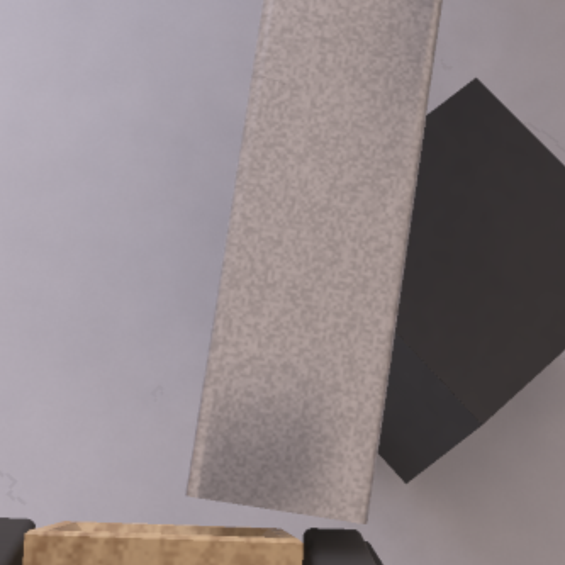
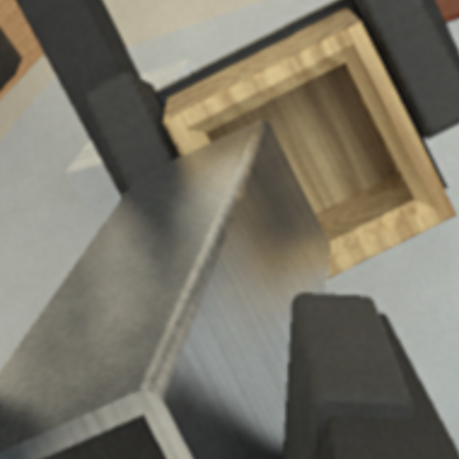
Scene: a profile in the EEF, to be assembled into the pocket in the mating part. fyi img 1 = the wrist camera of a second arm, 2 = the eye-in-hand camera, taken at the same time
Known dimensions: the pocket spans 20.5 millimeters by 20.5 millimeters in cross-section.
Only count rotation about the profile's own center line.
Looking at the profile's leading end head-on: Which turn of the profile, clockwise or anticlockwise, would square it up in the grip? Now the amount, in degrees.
30 degrees anticlockwise
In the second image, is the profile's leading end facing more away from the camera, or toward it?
away
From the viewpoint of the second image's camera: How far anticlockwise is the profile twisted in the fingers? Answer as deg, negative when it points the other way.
30
